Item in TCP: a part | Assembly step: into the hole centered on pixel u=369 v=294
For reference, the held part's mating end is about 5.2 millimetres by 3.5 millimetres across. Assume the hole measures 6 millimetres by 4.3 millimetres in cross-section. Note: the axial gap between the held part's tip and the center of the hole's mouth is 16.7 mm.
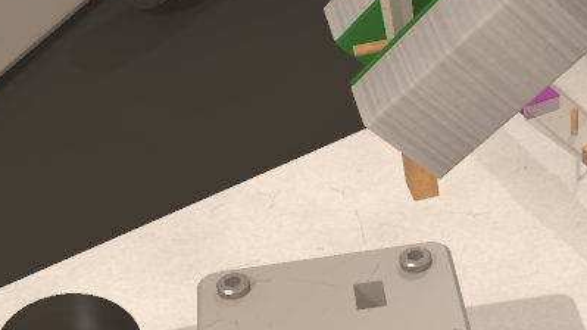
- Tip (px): (422, 190)
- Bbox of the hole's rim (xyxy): [353, 280, 387, 310]
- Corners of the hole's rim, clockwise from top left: (353, 284), (382, 280), (387, 305), (357, 310)
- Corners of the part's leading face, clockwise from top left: (406, 183), (431, 178), (439, 196), (414, 202)
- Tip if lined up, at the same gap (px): (357, 198)
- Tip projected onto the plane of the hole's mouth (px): (431, 286)
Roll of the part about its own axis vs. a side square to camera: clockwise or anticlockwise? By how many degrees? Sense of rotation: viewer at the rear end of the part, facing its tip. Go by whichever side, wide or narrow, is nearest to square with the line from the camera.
8° anticlockwise
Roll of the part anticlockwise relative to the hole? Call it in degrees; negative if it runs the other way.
5
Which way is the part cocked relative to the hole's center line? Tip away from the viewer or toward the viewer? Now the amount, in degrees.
4° toward
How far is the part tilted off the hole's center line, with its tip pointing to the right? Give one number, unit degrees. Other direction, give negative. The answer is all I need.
3
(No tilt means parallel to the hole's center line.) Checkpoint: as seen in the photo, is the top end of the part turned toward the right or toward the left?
left
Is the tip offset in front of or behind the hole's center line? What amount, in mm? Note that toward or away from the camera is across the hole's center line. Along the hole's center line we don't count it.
0.5 mm behind
